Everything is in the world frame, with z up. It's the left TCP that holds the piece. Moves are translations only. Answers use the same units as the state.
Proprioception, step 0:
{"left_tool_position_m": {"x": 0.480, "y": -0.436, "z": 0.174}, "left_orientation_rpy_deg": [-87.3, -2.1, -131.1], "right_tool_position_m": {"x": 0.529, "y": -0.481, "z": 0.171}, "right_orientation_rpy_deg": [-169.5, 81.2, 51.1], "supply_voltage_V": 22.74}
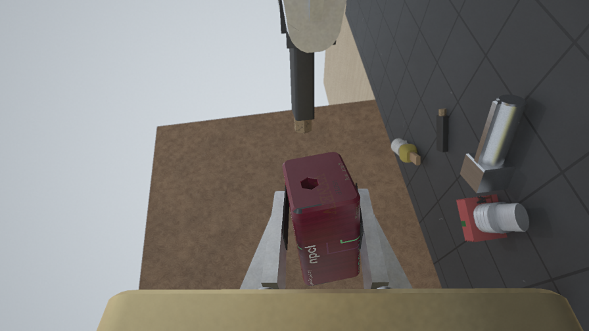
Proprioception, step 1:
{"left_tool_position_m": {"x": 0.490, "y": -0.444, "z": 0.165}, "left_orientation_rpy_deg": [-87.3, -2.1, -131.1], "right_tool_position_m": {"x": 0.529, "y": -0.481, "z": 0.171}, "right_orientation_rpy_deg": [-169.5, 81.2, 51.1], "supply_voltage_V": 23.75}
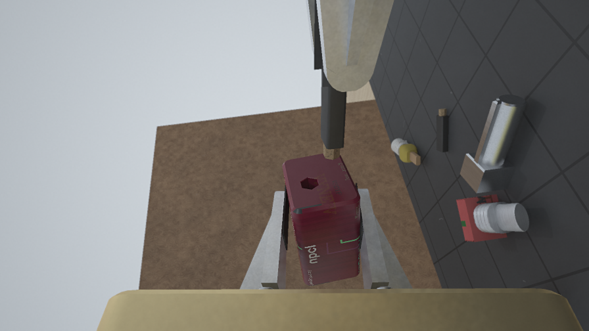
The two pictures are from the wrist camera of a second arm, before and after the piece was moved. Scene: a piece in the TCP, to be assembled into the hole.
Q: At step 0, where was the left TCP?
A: {"x": 0.480, "y": -0.436, "z": 0.174}
